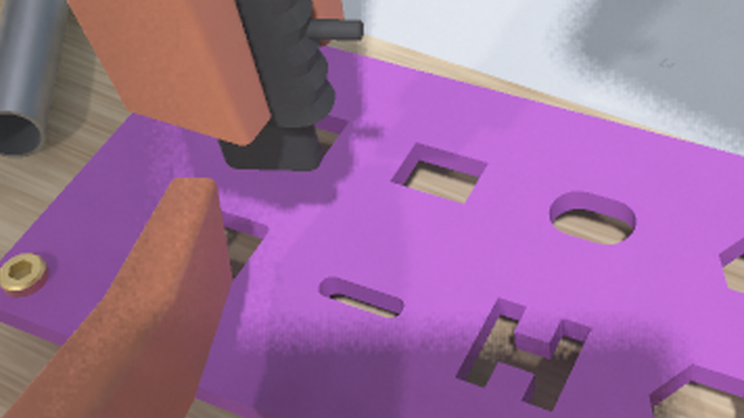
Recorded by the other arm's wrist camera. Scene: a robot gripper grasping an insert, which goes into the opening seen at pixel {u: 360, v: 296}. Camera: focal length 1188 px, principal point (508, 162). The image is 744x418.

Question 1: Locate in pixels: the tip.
(274, 161)
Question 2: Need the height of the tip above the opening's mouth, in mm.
21.2 mm
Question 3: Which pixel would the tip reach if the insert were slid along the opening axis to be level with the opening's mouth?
(308, 267)
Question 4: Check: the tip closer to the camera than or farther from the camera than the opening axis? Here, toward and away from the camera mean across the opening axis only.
farther
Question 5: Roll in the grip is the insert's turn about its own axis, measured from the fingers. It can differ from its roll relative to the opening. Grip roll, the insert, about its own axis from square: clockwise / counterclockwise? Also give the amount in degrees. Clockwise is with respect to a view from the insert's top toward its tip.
counterclockwise, 18°
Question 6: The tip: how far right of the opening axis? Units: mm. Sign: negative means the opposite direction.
-5.5
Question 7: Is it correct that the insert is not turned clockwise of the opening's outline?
Yes
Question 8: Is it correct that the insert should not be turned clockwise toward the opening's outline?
No
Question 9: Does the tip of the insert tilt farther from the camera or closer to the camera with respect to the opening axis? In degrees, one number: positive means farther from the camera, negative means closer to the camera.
0
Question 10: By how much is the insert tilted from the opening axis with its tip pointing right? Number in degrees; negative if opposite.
0
